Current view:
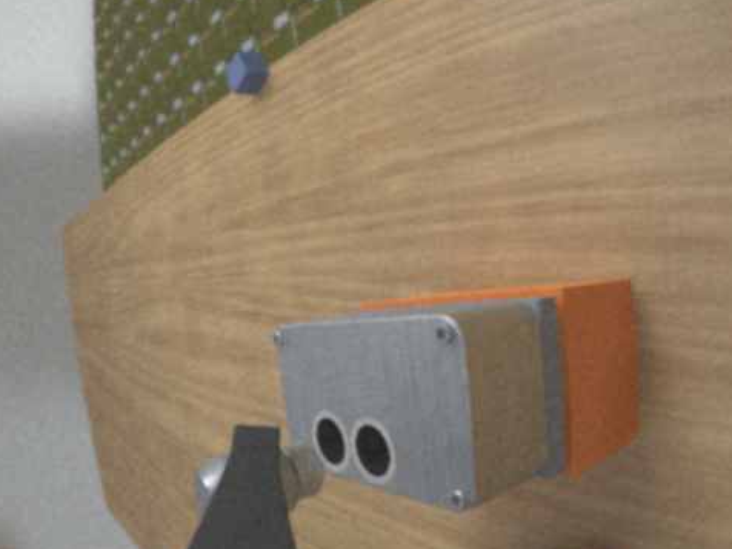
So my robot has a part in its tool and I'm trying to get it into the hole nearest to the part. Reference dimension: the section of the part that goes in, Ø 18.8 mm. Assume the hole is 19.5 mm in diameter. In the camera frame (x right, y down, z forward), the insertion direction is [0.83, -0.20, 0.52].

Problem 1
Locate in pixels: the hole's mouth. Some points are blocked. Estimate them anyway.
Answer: (372, 450)

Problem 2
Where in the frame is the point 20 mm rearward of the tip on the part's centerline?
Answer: (260, 482)

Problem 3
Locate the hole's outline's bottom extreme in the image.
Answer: (380, 476)

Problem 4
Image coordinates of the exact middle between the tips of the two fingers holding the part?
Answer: (255, 474)

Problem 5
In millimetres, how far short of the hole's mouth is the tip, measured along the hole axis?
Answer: 25 mm

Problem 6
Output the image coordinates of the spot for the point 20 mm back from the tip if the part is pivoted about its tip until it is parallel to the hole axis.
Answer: (260, 482)

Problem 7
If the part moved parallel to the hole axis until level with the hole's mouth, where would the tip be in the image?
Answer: (370, 447)

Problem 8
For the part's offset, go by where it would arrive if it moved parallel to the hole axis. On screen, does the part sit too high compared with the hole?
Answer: Yes

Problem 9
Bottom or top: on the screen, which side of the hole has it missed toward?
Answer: top

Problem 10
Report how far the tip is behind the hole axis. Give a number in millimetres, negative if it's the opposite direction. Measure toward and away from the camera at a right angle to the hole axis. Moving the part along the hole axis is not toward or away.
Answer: 0

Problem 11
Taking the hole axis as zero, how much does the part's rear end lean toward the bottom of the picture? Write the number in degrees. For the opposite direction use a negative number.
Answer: 0
